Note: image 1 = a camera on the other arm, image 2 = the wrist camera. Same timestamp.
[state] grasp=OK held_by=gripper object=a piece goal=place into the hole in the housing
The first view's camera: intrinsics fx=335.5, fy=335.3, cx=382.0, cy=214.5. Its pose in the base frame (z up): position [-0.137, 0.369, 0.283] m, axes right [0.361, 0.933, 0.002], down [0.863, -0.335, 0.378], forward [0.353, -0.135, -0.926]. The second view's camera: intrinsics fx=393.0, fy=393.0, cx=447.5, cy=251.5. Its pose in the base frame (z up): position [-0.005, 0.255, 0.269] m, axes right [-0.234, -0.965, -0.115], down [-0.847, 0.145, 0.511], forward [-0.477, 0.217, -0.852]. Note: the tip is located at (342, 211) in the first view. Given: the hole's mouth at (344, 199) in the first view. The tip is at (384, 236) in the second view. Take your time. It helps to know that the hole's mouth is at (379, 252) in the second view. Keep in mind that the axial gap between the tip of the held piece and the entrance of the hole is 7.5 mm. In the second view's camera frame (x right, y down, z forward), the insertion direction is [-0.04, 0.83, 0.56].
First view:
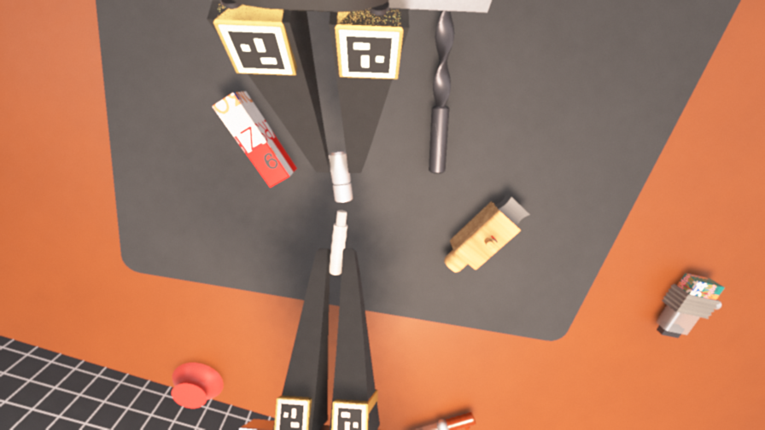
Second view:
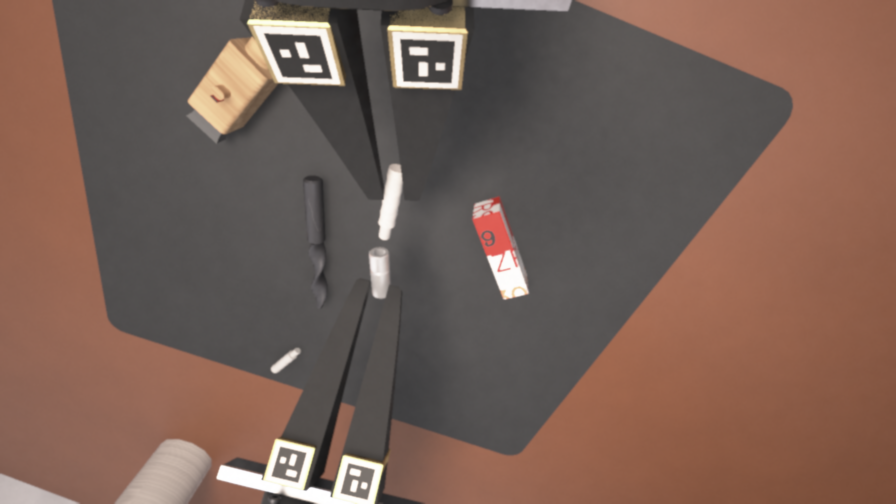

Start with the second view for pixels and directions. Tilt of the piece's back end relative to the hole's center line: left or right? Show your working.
Tip at (384, 236)
30 mm back along its center line: (394, 182)
If it were straight, that would be at (380, 177)
The difference has a component of 13.6 px right
At about 2.35 px/mm, that's 13.6 / 2.35 = 5.8 mm
Its back end leans asin(5.8 / 30) = 11° that way, so its tip points left
Answer: right

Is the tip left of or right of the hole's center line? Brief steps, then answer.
Tip at (384, 236), hole at (379, 252)
Gap along the axis ≈ 7.5 mm
Pushed straight in, it lands at (385, 249)
Its miss has a component of 6.2 px right
Scale that way ≈ 2.1 px/mm
Offset = 6.2 / 2.1 = 3.0 mm
Answer: right

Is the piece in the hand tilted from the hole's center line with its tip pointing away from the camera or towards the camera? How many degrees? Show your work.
Tip at (384, 236)
30 mm back along its center line: (394, 182)
If it were straight, that would be at (380, 177)
The difference has a component of 3.8 px towards the camera
At about 0.95 px/mm, that's 3.8 / 0.95 = 4.0 mm
Its back end leans asin(4.0 / 30) = 8° that way, so its tip points away from the camera
Answer: 8 degrees away
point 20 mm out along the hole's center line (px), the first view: (348, 233)
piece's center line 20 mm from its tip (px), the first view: (338, 245)
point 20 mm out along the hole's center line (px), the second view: (376, 215)
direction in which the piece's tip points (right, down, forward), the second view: [-0.25, 0.74, 0.62]
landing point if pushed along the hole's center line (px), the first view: (340, 198)

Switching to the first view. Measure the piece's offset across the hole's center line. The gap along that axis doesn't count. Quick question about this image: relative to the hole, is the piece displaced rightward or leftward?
It's displaced leftward.

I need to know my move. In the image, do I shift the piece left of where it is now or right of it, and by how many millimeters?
Right of it, 1.9 mm

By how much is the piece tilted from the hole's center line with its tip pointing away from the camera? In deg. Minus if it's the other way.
2
